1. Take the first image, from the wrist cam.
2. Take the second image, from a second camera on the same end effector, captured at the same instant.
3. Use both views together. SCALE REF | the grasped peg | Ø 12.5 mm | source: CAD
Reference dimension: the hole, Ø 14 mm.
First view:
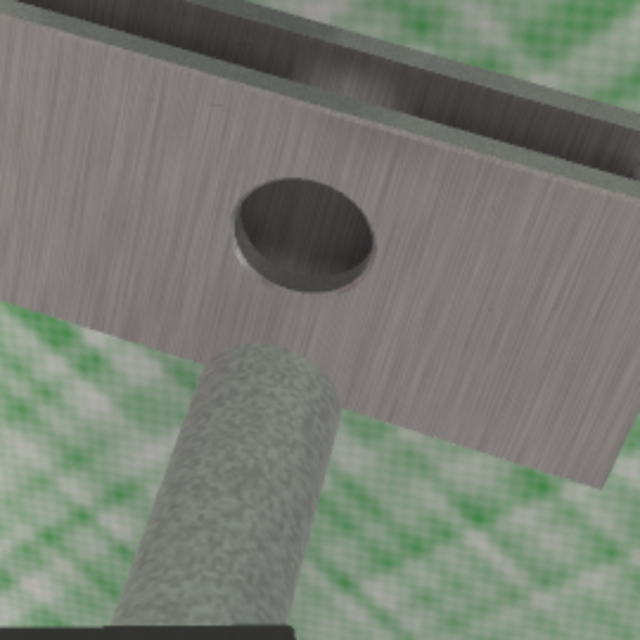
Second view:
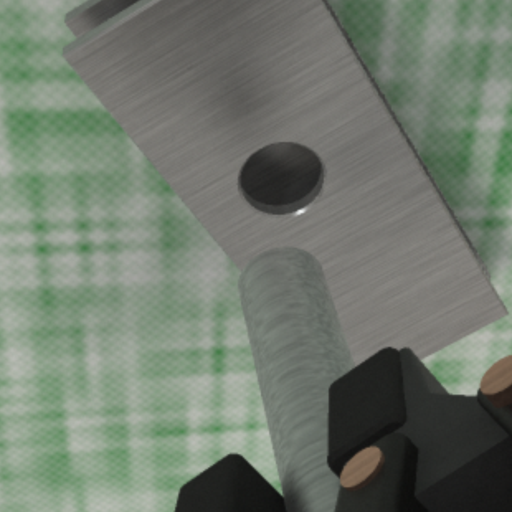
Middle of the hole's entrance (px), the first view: (301, 240)
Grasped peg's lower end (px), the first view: (269, 398)
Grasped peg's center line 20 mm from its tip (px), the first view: (213, 580)
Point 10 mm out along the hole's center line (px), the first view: (280, 302)
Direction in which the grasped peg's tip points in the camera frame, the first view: [0.27, -0.60, 0.76]
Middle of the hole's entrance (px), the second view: (282, 181)
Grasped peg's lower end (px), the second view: (281, 282)
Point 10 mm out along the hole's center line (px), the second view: (291, 215)
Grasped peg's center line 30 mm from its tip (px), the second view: (322, 431)
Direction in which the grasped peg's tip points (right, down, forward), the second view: [-0.22, -0.57, 0.79]
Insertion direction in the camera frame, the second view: [-0.19, -0.60, 0.78]
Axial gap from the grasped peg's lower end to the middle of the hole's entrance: 26.4 mm
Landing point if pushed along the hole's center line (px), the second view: (259, 182)
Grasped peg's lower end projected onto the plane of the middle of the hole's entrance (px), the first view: (327, 220)
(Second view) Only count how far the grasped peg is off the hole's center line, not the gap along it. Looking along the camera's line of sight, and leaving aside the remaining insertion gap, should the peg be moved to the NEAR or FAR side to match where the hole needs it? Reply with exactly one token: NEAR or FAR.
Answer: FAR
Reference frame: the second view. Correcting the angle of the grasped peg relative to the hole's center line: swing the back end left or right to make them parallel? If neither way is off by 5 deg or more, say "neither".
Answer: neither
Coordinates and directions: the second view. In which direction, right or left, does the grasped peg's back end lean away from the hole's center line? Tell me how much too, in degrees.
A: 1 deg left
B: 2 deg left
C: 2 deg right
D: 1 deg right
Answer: C
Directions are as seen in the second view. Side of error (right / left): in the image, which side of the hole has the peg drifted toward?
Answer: Left
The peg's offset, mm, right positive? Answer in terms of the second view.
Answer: -3.8 mm
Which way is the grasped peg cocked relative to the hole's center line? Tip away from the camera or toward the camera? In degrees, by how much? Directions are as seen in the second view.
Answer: Away, 1 deg
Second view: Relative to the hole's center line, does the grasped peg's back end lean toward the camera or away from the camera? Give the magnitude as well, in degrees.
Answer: Toward, 1 deg
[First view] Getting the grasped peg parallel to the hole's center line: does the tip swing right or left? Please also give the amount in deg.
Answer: Right, 1 deg
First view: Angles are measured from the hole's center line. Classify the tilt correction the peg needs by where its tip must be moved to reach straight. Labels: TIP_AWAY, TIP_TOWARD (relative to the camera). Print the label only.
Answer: TIP_AWAY
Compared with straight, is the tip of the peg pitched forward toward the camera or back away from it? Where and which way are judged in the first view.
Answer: The tip is pitched forward toward the camera.
